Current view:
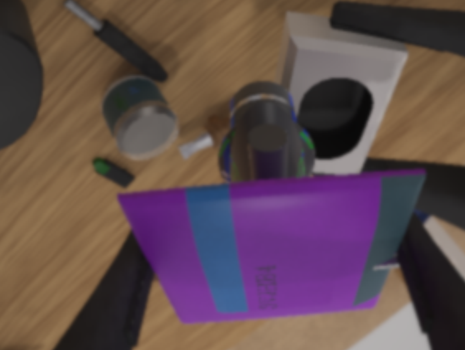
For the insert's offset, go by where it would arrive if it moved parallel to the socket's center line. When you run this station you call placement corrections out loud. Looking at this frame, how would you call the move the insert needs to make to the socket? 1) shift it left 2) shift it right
2
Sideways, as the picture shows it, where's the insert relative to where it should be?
Too far left
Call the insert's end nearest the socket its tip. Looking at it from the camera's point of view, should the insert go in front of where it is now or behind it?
behind
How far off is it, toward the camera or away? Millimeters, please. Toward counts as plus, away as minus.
+5.7 mm
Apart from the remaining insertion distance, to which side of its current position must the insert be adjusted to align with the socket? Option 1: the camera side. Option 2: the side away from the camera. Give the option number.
2
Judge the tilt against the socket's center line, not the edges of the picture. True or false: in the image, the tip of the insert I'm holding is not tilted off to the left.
False
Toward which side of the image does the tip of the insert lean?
Left
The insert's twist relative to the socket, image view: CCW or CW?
CCW
